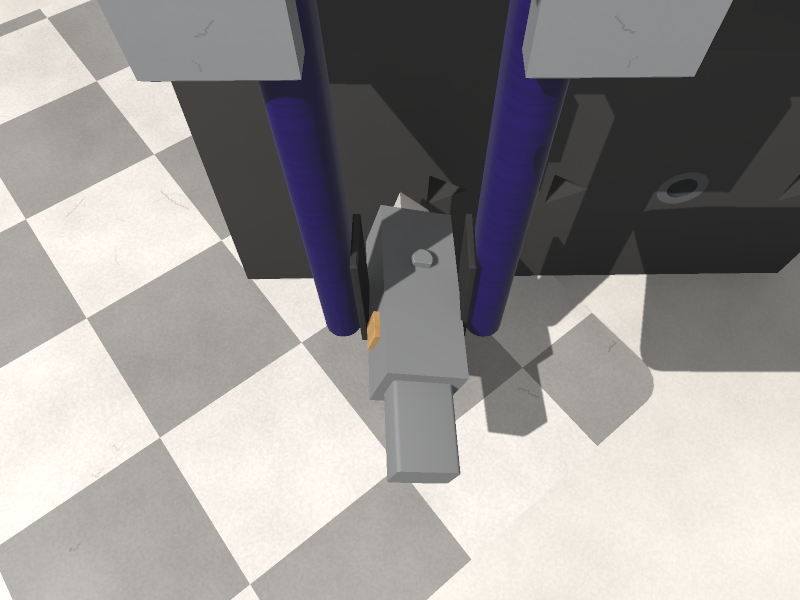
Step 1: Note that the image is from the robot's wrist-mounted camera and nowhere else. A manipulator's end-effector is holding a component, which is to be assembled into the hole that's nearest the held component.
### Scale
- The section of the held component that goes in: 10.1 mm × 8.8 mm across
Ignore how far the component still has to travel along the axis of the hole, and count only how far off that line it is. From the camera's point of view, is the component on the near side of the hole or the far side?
The near side.
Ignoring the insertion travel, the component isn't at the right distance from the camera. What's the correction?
Move it farther from the camera.
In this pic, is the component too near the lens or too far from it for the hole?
Too near
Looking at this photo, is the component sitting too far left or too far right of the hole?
It's sitting too far left.
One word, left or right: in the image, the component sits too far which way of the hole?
left
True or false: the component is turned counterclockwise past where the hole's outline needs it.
False
